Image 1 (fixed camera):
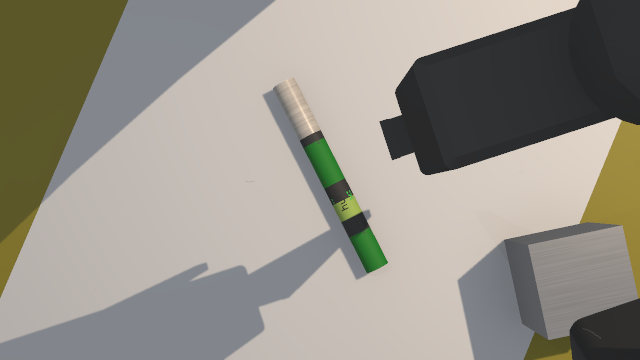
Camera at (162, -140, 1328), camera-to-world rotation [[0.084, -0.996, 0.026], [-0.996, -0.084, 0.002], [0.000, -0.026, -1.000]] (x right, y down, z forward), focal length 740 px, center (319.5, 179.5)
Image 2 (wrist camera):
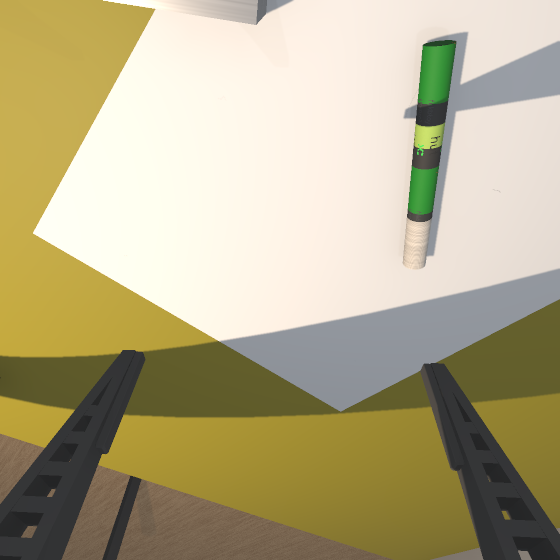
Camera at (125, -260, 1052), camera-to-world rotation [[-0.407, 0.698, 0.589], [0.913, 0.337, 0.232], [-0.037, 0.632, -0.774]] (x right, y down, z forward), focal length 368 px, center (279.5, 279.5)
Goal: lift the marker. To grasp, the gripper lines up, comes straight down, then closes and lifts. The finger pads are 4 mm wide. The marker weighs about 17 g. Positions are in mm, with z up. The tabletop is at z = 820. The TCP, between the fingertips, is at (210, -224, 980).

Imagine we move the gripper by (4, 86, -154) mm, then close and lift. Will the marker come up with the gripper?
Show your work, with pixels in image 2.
Open fingertips: (338, 219) and (462, 224)
Their height above the table: 5 mm
Way in: clear.
The fingers overlap it by 11 mm from their tips.
Width at the pads: 16 mm
Once gripped, the pads press on it head-on.
Weight: about 17 g
Center of mass: (424, 174), 37 mm horizontally from the middle of where it's gripped
The pads can hold that.
Answer: Yes
